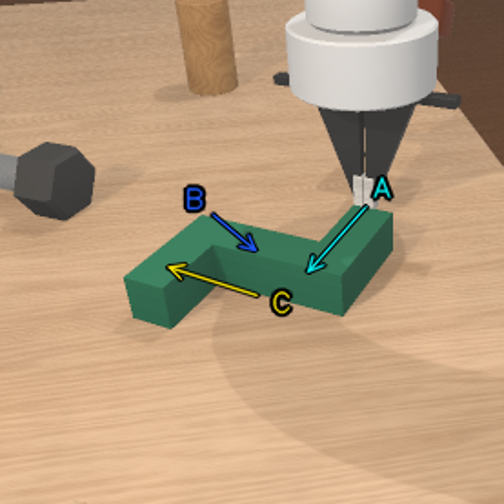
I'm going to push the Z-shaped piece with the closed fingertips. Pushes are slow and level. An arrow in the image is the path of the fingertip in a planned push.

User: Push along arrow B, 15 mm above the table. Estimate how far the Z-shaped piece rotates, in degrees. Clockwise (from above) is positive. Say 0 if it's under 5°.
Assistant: -8
